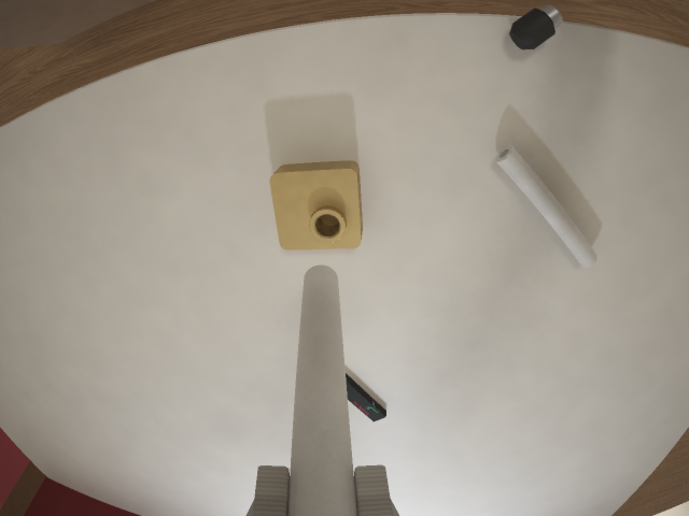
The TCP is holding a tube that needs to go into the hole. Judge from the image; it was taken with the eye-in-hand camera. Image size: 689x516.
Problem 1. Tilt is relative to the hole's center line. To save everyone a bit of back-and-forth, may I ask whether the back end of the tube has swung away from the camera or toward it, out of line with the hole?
Toward

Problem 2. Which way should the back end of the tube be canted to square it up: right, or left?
It should be canted left.

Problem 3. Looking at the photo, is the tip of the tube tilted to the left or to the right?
To the left.

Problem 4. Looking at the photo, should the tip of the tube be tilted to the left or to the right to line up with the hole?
To the right.

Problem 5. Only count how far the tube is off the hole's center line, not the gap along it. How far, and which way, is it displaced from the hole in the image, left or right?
6.0 mm right

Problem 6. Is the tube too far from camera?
No

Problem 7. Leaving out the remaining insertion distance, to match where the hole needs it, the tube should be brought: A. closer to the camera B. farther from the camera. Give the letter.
B
